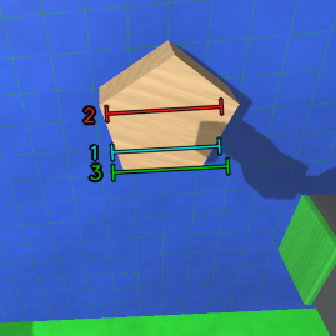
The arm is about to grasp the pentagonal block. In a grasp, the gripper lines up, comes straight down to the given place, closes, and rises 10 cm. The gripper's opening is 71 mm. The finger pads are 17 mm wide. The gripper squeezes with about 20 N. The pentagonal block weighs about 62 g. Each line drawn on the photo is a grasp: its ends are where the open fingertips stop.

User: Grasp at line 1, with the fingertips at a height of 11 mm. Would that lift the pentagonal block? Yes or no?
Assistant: Yes
